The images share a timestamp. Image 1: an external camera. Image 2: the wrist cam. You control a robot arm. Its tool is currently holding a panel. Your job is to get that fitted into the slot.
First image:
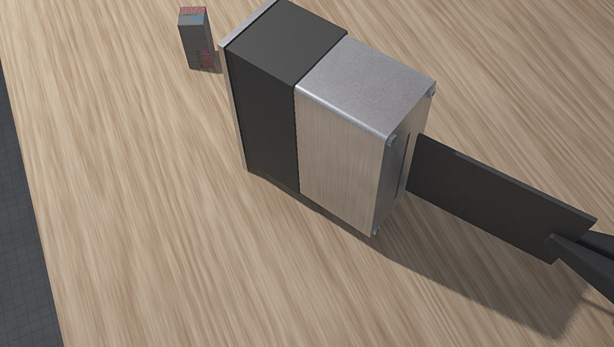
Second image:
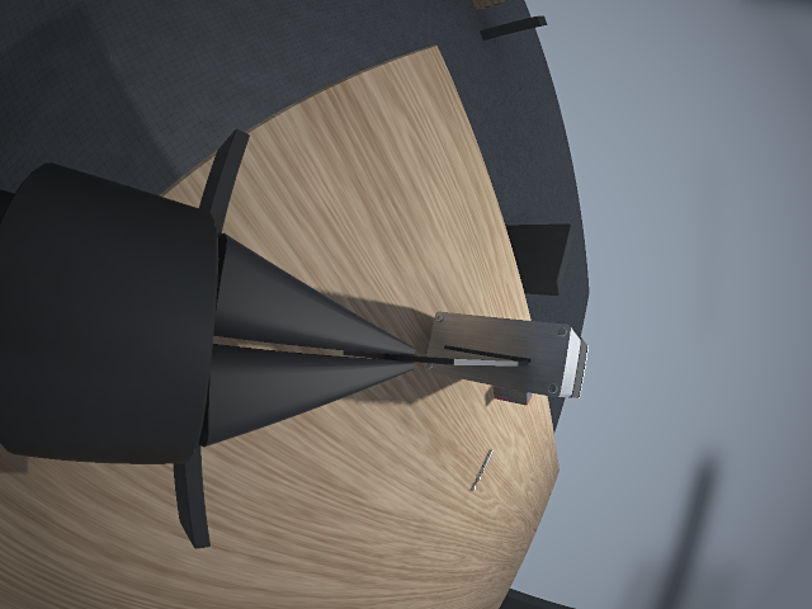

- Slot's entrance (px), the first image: [401, 168]
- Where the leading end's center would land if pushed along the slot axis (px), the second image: [483, 362]
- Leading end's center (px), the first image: [411, 163]
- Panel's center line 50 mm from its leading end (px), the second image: [444, 360]
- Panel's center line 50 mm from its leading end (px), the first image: [490, 203]
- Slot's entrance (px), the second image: [484, 353]
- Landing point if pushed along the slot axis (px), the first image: [407, 161]
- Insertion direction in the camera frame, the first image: [-0.79, -0.50, 0.34]
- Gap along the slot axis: 3 mm
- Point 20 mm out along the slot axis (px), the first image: [431, 185]
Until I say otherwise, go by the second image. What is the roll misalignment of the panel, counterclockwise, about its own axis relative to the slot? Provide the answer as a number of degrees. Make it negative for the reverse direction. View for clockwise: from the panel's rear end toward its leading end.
6
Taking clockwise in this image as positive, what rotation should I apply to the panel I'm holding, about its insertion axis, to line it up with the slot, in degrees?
+6°
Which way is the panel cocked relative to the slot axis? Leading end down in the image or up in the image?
Up
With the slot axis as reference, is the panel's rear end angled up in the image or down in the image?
Down
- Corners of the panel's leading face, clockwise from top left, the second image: [442, 357], [528, 361], [527, 365], [441, 361]
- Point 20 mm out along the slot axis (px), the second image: [473, 350]
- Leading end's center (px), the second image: [482, 361]
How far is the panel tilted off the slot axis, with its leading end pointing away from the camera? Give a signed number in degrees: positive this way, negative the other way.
-1
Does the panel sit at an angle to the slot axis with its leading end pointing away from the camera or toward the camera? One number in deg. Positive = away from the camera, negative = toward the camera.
-1
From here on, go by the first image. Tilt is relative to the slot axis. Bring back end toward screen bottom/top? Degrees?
Toward screen bottom, 4°
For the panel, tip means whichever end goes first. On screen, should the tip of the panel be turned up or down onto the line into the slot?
up
